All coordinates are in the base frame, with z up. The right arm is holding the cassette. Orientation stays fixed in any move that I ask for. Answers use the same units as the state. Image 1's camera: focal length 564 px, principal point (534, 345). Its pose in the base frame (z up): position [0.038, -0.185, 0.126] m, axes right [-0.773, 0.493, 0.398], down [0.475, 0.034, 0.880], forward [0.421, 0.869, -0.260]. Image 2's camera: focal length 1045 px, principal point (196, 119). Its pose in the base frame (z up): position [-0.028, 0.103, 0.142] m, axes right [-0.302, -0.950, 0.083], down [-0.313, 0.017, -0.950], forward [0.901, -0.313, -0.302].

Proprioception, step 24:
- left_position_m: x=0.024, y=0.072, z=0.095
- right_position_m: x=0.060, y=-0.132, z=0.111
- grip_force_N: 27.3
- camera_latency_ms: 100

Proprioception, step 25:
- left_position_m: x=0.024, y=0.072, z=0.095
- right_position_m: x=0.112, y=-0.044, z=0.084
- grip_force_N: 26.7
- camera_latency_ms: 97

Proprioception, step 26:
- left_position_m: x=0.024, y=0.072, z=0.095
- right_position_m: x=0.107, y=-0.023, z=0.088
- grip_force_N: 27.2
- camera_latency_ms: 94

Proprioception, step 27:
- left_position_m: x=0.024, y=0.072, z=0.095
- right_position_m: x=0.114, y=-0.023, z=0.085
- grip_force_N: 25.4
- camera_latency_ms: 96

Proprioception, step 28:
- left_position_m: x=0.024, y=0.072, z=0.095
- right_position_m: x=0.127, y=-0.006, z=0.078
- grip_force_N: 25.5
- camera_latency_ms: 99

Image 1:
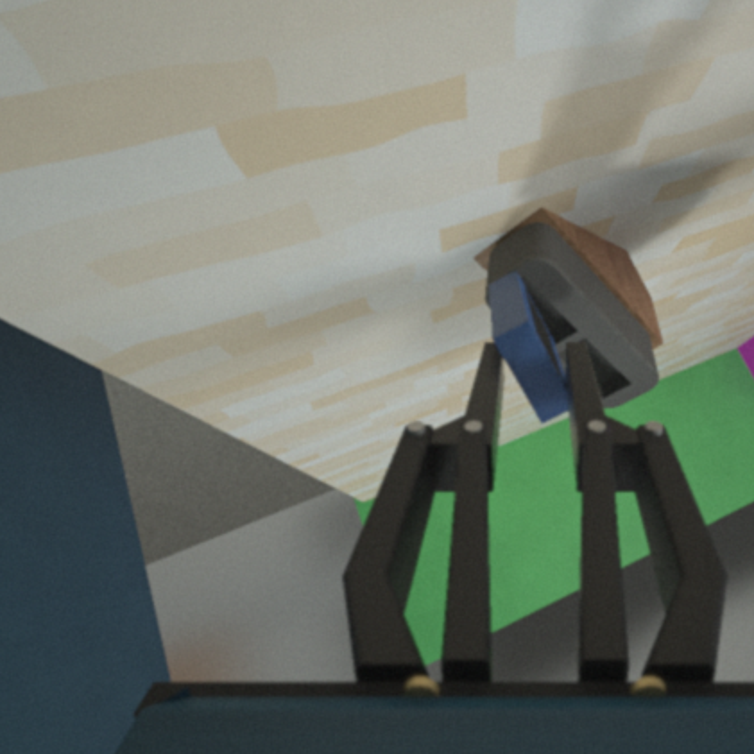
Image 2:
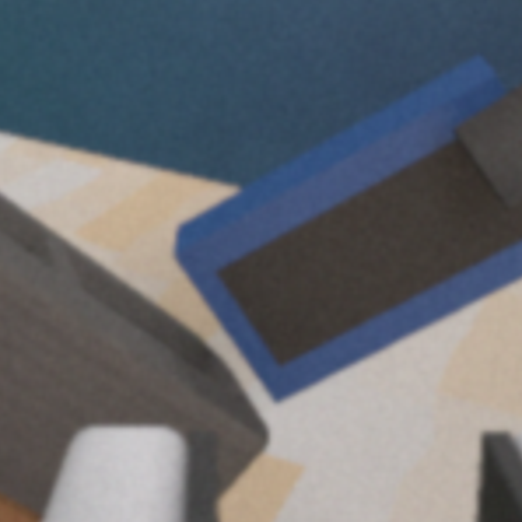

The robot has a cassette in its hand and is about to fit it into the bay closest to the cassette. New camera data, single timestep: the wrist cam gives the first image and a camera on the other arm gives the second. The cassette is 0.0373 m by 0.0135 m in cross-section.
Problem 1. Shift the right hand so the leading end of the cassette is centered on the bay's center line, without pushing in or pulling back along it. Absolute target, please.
x=0.127, y=0.002, z=0.085
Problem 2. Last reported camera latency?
99 ms
